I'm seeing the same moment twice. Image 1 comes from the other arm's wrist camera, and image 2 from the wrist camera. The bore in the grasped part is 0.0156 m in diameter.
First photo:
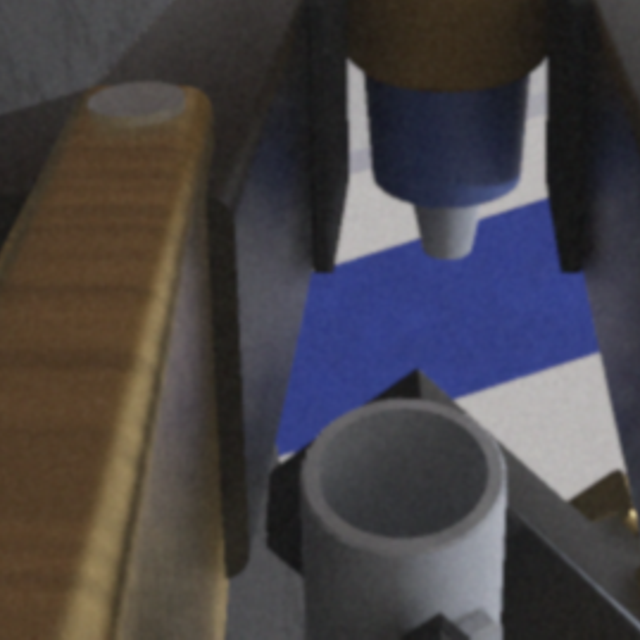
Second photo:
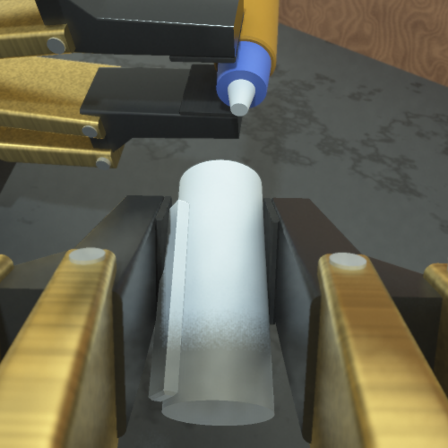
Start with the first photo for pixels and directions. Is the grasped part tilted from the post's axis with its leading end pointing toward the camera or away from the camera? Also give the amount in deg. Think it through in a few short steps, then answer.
Leading end at (403, 469)
10 mm back along its center line: (402, 552)
If it were straight, that would be at (404, 560)
The difference has a component of 7.5 px away from the camera
At about 8.04 px/mm, that's 7.5 / 8.04 = 0.9 mm
Its rear end leans asin(0.9 / 10) = 5° that way, so its leading end points toward the camera
=> toward, 5 degrees
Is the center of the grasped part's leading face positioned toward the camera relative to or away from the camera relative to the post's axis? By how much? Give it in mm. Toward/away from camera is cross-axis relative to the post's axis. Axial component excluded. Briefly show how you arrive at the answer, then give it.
The first photo: leading end at (403, 469), post at (446, 247)
The second photo: leading end at (220, 185), post at (239, 109)
Let g be the gap along the axis, d the offset away from the first photo's camera, and s the offset to the right in the first photo
s ≈ -3.9 mm
In the first photo it looks 19.6 mm out along the axis: 0.87 g - 0.5 d - 0.01 s = 19.6
In the second photo it looks -2.3 mm across the axis (right is positive): 1.0 d - 0.1 s = -2.3
Solving: g = 20.9 mm, d = -2.7 mm
=> toward, 2.7 mm
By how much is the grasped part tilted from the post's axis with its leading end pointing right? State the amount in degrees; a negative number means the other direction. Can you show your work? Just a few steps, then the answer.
Leading end at (403, 469)
10 mm back along its center line: (402, 552)
If it were straight, that would be at (404, 560)
The difference has a component of 1.6 px left
At about 10.69 px/mm, that's 1.6 / 10.69 = 0.1 mm
Its rear end leans asin(0.1 / 10) = 1° that way, so its leading end points right
=> +1
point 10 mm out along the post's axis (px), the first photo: (446, 345)
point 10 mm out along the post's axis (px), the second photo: (235, 138)
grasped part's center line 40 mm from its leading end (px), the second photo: (218, 366)
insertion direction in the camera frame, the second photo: [0.12, -0.78, 0.62]
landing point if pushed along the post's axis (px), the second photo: (229, 120)
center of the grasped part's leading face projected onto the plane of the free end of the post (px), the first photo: (401, 263)
